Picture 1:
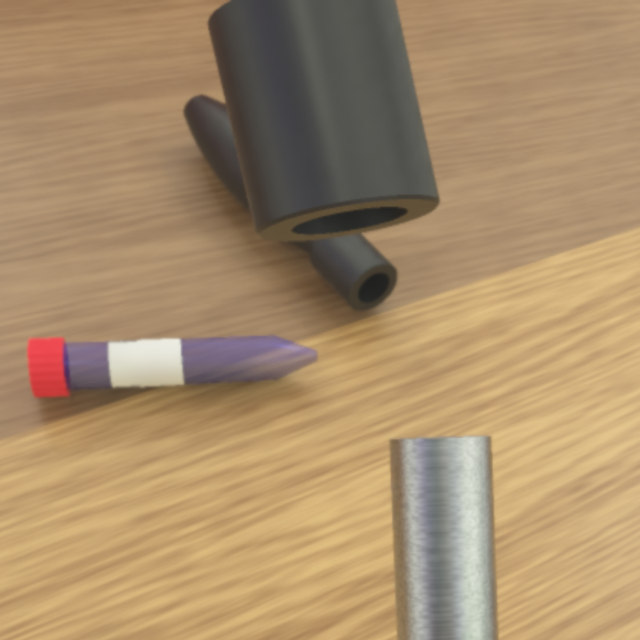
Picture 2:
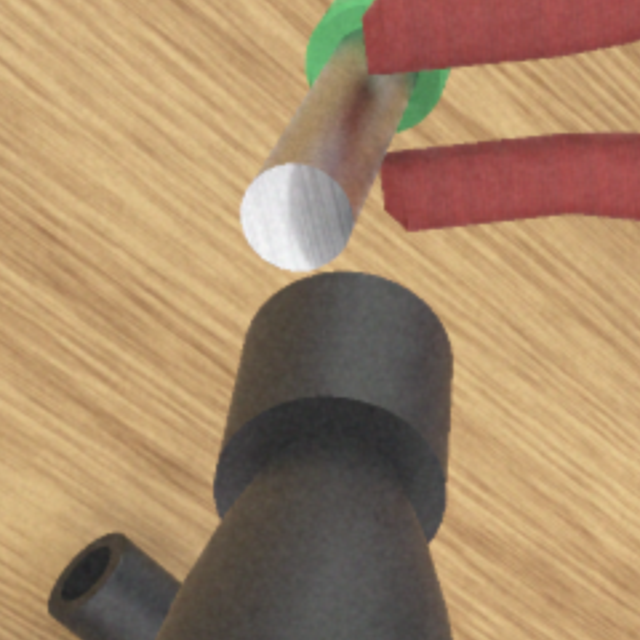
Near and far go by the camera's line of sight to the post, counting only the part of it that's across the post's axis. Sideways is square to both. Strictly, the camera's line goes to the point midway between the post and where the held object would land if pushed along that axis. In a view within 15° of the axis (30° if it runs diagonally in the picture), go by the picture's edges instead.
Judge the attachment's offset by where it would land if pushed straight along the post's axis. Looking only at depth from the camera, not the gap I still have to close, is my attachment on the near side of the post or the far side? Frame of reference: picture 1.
It's on the near side.
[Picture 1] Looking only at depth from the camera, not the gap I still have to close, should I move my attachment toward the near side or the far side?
Toward the far side.
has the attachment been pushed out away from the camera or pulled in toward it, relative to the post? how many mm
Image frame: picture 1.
pulled in toward the camera, 4 mm
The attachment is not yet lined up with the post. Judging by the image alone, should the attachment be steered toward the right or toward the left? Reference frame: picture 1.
Toward the right
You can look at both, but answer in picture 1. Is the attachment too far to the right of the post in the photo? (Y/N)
N
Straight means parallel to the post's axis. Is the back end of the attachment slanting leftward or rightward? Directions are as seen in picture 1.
It slants leftward.
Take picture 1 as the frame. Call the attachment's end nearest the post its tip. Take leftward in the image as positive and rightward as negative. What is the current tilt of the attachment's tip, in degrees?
-10°
